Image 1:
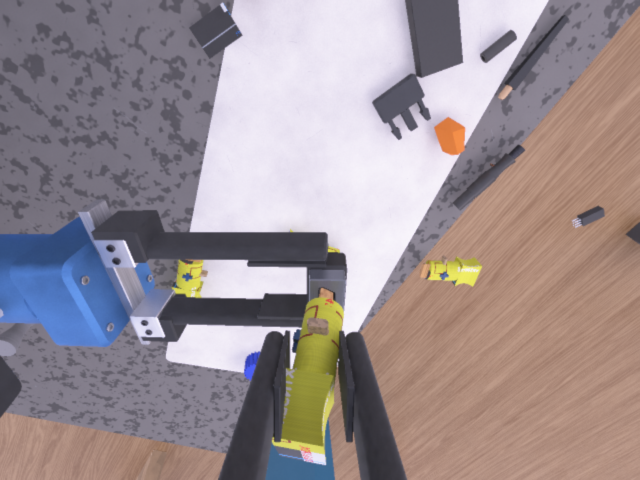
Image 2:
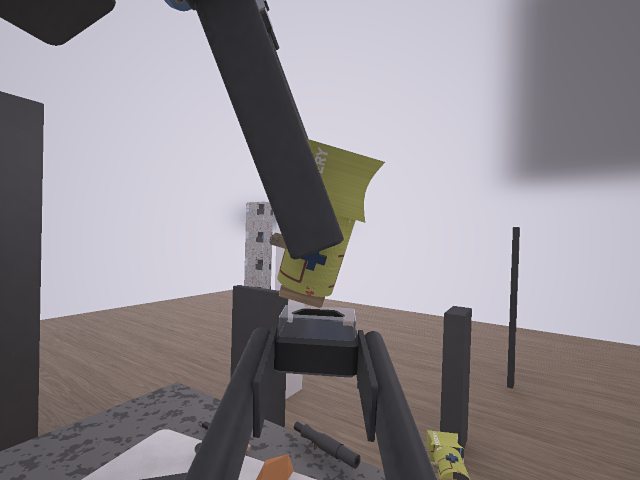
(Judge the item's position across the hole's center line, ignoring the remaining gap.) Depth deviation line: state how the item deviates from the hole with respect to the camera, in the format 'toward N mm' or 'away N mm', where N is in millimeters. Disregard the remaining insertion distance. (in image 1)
toward 8.0 mm
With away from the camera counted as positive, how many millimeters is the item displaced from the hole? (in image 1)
-8.0 mm
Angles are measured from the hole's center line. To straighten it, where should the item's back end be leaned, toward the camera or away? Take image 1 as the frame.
It should be leaned toward the camera.
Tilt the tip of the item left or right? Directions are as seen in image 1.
Left
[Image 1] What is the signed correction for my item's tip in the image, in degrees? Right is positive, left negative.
-10.5°
